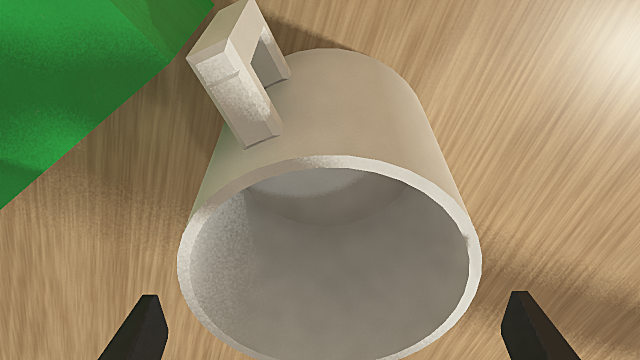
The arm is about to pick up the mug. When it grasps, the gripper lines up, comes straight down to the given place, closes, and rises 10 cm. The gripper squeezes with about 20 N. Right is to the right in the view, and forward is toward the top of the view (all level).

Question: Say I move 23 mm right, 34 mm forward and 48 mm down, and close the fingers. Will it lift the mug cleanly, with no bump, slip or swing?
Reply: No

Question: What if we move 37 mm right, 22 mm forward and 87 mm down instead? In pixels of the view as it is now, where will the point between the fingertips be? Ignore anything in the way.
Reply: (422, 97)

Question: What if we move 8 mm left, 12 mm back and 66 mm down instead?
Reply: (308, 198)

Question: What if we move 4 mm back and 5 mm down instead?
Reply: (333, 304)

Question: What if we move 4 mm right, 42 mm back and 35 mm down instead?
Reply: (339, 310)

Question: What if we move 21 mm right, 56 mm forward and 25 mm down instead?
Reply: (425, 72)

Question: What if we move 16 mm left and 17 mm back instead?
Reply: (276, 351)

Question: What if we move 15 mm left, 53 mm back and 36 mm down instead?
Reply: (291, 327)
